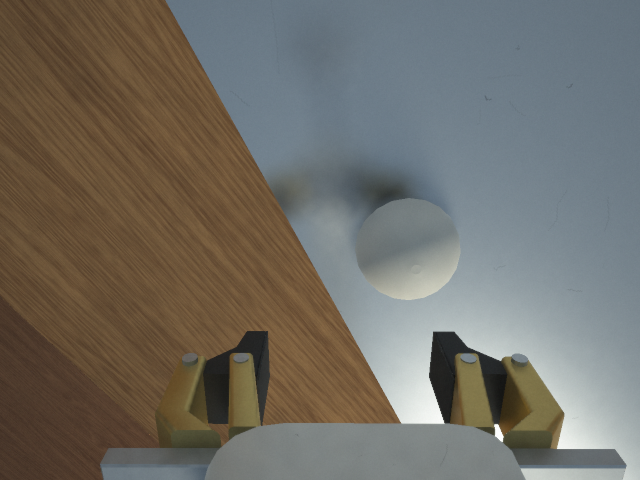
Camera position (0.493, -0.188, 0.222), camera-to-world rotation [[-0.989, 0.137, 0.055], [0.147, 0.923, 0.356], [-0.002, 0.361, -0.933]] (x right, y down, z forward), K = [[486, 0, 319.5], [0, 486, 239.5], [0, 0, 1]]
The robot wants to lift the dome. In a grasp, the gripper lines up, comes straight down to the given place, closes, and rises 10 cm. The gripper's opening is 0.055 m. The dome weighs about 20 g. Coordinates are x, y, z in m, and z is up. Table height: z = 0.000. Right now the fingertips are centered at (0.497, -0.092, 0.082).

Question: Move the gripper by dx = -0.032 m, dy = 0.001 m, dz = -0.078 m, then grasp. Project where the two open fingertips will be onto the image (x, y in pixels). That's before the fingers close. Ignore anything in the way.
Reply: (350, 253) and (464, 254)

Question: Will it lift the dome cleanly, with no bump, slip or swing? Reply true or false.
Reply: true
